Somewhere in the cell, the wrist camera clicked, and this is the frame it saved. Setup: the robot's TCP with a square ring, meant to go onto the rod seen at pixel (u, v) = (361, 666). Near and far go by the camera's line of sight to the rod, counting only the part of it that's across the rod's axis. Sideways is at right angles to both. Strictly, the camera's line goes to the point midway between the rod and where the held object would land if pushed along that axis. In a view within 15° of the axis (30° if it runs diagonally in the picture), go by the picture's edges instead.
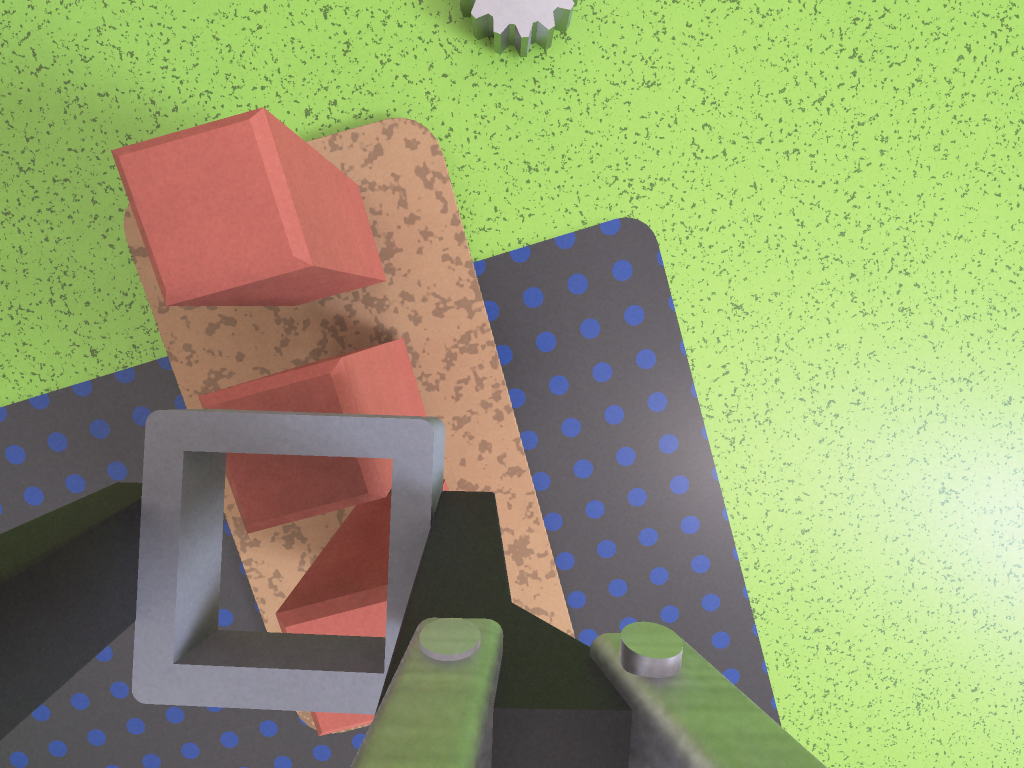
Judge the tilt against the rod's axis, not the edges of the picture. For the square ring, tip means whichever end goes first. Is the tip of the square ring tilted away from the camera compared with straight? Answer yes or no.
yes
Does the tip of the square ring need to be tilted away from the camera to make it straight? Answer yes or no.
no
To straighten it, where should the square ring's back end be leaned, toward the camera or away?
It should be leaned away from the camera.
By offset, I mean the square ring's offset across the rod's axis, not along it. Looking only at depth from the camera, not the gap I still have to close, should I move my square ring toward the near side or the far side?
Toward the far side.
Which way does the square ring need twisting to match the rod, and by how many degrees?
Counterclockwise, 16.9°
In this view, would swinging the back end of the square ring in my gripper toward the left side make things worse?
Yes
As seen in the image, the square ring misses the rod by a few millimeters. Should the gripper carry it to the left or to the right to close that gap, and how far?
To the right, 16.6 mm
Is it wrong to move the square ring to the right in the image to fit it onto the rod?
No
